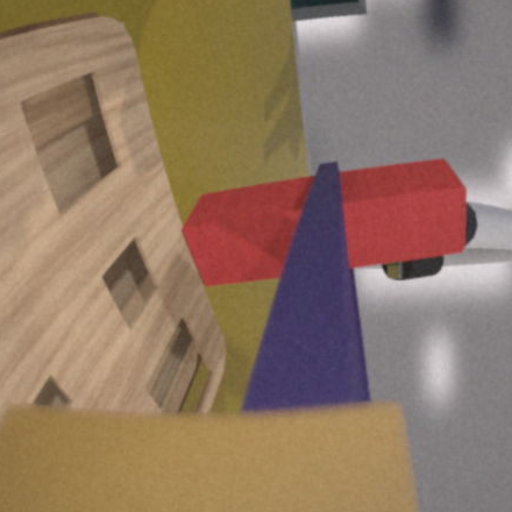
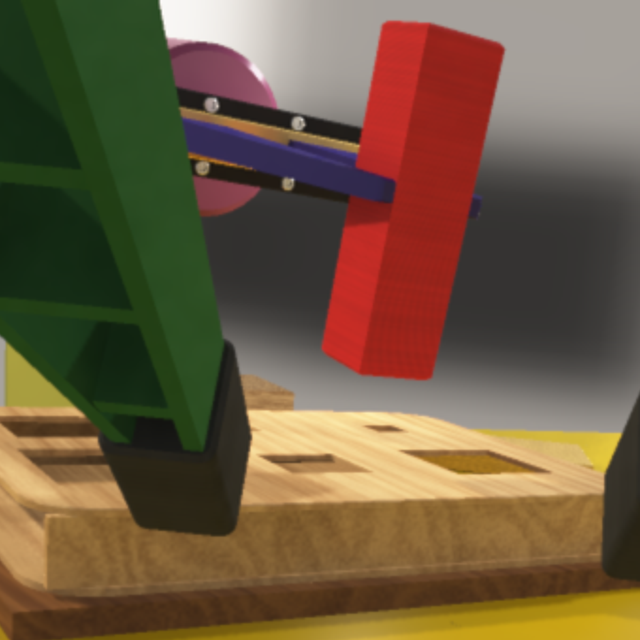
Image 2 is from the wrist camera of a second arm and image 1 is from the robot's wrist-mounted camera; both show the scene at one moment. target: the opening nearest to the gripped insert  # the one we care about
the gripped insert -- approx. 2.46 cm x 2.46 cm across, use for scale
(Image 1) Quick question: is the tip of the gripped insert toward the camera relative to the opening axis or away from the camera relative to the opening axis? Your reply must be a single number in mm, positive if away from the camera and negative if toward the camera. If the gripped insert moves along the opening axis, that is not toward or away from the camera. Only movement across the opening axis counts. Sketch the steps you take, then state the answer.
Image 1: tip at (200, 239), opening at (132, 282)
Image 2: tip at (375, 367), opening at (313, 463)
Let g be the gap along the axis, d the offset away from image 1's camera, and s the offset downward in image 1
s ≈ -16.2 mm
In image 1 it looks 24.4 mm out along the axis: 0.79 g + 0.61 d + 0.04 s = 24.4
In image 2 it looks 29.8 mm out along the axis: 0.98 g - 0.19 d + 0.03 s = 29.8
Solving: g = 31.1 mm, d = 0.8 mm
Final answer: 0.8
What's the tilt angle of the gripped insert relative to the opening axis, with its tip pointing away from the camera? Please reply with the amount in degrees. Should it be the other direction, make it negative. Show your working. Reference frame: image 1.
If it were straight, the gripped insert would be seen about 62° from end-on
It's seen about 67° from end-on
Its back end leans 67 - 62 = 5° away from the camera, so its tip points toward the camera
Final answer: -5
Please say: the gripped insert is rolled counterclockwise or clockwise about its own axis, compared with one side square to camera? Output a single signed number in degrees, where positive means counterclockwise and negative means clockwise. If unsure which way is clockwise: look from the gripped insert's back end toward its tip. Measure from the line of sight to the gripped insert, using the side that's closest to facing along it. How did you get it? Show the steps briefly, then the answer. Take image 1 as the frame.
Across its tip, its midline runs from (190, 213) to (209, 264)
Square to the camera, that would run from (195, 209) to (204, 269)
So it's rolled about 30° counterclockwise
Final answer: 30
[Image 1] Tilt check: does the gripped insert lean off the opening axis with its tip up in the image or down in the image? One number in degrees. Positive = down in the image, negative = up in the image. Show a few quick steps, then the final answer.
Tip at (200, 239)
50 mm back along its center line: (335, 219)
If it were straight, that would be at (335, 235)
The difference has a component of 17.1 px up in the image
At about 2.96 px/mm, that's 17.1 / 2.96 = 5.8 mm
Its back end leans asin(5.8 / 50) = 7° that way, so its tip points down in the image
Final answer: 7
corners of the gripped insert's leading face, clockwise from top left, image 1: (198, 199), (215, 247), (202, 282), (180, 229)
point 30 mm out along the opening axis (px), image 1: (197, 284)
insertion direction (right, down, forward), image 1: [-0.99, 0.03, 0.12]
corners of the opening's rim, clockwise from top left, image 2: (255, 454), (332, 454), (374, 472), (292, 473)
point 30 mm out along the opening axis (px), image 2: (321, 364)
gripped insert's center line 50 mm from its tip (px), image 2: (410, 194)
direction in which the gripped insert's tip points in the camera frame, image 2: [-0.20, 0.91, 0.35]
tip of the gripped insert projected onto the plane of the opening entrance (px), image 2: (365, 469)
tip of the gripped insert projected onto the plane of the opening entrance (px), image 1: (133, 241)
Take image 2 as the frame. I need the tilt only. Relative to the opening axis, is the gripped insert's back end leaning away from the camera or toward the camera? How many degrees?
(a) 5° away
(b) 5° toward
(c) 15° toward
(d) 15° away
b
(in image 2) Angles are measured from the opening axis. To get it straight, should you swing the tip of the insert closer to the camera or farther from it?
closer
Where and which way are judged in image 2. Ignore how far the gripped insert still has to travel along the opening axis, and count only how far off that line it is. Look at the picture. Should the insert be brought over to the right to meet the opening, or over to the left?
left
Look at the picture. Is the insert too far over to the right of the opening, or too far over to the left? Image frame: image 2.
right
